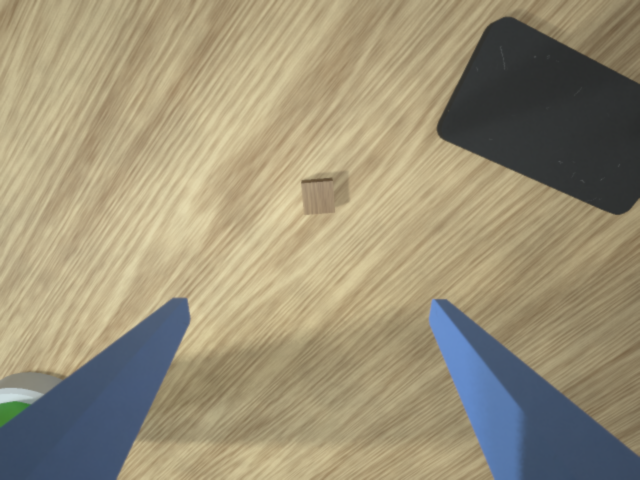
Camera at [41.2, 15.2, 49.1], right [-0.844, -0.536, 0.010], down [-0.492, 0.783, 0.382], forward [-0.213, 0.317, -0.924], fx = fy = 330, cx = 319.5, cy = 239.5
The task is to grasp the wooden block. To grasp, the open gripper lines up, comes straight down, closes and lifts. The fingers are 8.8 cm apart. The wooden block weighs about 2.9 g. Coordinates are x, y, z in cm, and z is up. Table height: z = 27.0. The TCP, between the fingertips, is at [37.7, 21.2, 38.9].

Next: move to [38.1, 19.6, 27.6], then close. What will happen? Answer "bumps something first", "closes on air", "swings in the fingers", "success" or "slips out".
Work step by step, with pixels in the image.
Open fingertips: [253, 189] and [385, 191]
Their height above the table: 0.6 cm
Way in: clear.
The fingers overlap it by 0.4 cm from their tips.
Width at the pads: 2.1 cm
Once gripped, the pads press on it head-on.
Weight: about 2.9 g
Center of mass: [318, 196], 0.4 cm horizontally from the middle of where it's gripped
The pads can hold that.
Answer: success

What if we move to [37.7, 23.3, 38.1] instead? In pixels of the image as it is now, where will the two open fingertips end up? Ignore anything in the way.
[175, 333] and [390, 334]

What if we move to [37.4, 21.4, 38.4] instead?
[199, 307] and [428, 308]
